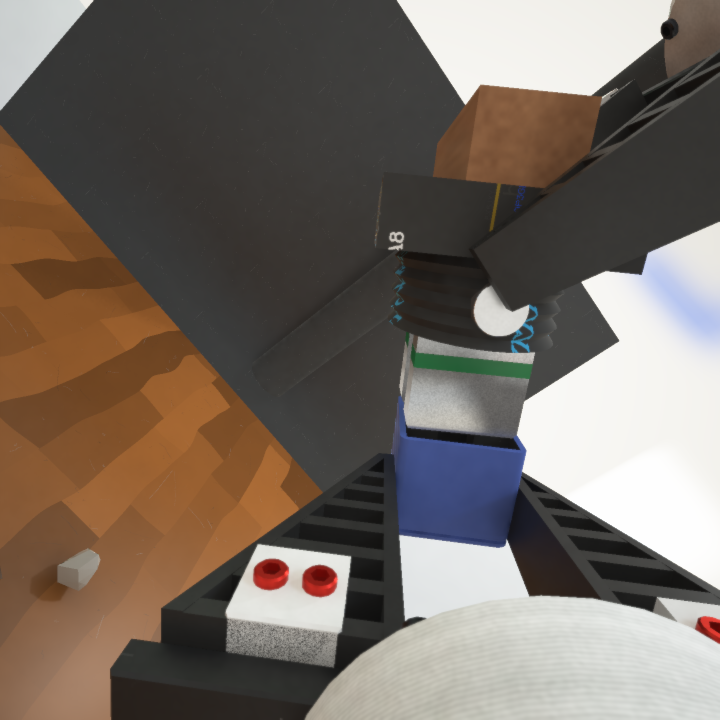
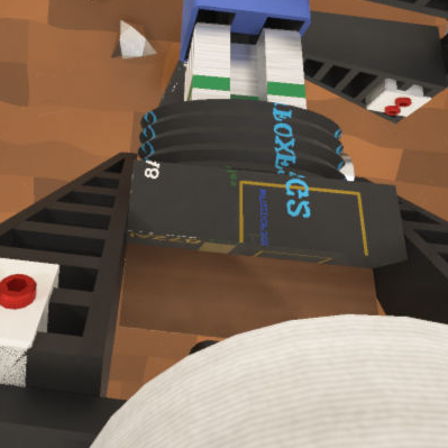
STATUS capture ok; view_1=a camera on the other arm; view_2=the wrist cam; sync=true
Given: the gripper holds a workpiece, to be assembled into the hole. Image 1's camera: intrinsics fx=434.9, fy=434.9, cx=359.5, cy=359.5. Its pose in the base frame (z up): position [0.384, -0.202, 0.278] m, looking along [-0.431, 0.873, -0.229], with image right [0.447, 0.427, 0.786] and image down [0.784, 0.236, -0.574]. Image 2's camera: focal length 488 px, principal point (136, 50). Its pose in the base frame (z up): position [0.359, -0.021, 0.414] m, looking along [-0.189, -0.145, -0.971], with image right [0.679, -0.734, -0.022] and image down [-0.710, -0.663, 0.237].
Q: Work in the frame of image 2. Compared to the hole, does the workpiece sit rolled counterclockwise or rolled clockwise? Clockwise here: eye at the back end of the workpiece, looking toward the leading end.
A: counterclockwise
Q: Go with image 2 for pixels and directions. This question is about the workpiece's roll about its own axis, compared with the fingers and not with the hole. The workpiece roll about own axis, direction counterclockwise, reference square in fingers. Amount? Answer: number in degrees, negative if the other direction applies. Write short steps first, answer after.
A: Across its leading end, its midline runs from (192, 47) to (283, 55)
Square in the fingers, that would run from (192, 47) to (283, 55)
So it's rolled about 0°
Final answer: 0
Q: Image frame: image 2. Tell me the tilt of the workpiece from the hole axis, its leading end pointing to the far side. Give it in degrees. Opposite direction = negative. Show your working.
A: If it were straight, the workpiece would be seen about 60° from end-on
It's seen about 60° from end-on
Its back end leans 60 - 60 = 0°
Final answer: 0
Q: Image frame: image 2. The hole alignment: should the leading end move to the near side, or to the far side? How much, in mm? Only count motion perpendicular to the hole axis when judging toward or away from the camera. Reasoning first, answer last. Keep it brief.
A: Image 2: leading end at (237, 51), hole at (239, 42)
Image 1: leading end at (451, 412), hole at (455, 420)
Let g be the gap along the axis, d the offset away from image 2's camera, and s the offset to the right in image 2
s ≈ -0.5 mm
In image 2 it looks 2.9 mm out along the axis: 0.85 g + 0.52 d = 2.9
In image 1 it looks -1.7 mm across the axis (right is positive): -0.91 d + 0.42 s = -1.7
Solving: g = 2.4 mm, d = 1.6 mm
Final answer: 1.6 mm to the near side
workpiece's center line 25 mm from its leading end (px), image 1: (464, 334)
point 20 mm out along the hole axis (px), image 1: (465, 359)
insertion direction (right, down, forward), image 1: [-0.10, 0.96, 0.27]
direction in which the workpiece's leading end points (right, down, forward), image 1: [-0.10, 0.95, 0.28]
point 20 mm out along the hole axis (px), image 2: (239, 98)
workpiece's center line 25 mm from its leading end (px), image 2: (238, 123)
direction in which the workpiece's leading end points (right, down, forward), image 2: [0.10, -0.86, 0.50]
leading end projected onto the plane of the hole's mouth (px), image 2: (237, 44)
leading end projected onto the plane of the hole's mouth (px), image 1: (449, 419)
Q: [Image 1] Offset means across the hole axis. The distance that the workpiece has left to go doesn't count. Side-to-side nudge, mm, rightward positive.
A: 1.7 mm
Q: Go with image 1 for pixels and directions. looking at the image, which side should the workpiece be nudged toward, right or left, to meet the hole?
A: right
